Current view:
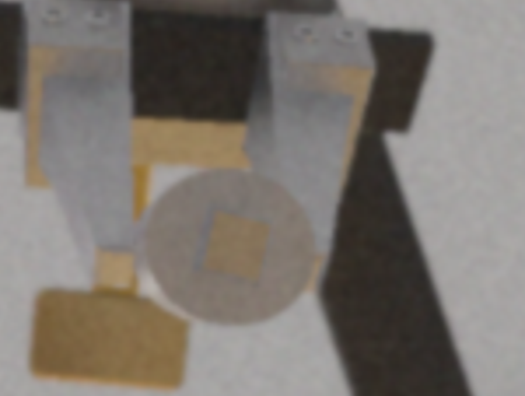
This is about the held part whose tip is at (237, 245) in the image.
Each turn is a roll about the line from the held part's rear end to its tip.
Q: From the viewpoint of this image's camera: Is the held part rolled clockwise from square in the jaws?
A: Yes
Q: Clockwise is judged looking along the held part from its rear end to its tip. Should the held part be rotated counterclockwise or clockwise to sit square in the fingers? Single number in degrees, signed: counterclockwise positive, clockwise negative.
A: -12
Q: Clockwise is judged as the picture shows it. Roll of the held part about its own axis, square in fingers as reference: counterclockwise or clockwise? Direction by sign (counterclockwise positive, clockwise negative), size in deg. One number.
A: -12
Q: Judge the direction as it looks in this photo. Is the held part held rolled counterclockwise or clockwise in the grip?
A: Clockwise
